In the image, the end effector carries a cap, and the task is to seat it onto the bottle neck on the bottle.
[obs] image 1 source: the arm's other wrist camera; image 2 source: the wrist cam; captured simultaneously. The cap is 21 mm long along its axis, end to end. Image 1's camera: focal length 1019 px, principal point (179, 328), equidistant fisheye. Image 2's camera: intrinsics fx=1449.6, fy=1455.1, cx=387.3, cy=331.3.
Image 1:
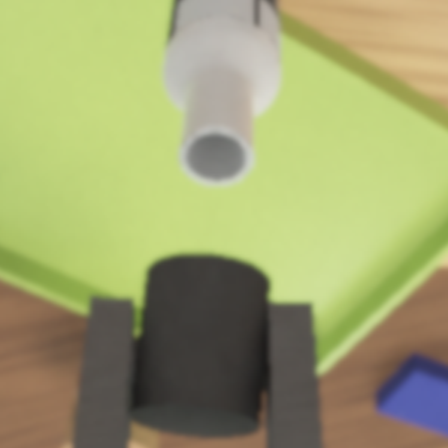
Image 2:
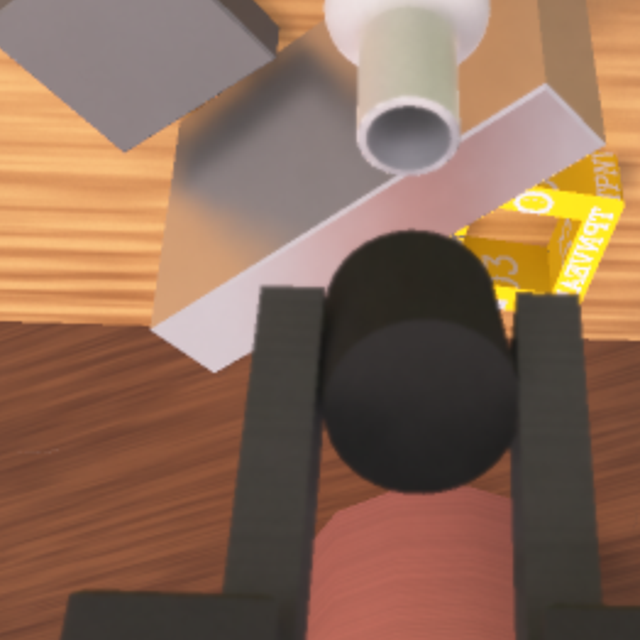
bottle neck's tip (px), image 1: (216, 157)
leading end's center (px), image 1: (208, 276)
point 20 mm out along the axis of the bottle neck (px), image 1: (210, 242)
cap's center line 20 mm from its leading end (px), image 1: (195, 414)
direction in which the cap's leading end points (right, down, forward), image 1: [0.10, -0.94, 0.32]
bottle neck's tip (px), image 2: (408, 138)
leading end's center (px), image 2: (410, 309)
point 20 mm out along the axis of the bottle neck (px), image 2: (410, 265)
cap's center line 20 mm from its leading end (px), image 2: (421, 403)
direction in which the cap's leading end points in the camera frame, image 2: [-0.04, -0.44, 0.90]
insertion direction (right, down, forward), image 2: [0.00, -0.76, 0.65]
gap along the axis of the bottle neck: 27 mm
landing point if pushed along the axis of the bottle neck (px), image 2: (408, 135)
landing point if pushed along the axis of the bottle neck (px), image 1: (216, 160)
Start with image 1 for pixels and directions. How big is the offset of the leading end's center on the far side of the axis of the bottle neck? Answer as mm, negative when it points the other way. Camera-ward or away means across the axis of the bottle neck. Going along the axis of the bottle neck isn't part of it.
0
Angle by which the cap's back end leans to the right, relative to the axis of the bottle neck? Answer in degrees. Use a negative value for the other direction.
-2
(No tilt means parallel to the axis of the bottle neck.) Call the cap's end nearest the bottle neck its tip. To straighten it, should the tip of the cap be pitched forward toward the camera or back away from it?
The tip should be pitched back away from the camera.
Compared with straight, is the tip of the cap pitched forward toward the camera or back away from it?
The tip is pitched forward toward the camera.
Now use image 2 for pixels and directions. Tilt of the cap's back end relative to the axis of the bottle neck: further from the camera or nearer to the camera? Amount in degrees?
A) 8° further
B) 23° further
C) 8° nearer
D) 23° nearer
D
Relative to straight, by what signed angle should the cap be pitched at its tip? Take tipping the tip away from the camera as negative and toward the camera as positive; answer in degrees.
+23°
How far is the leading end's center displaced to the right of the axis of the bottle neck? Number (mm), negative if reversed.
0
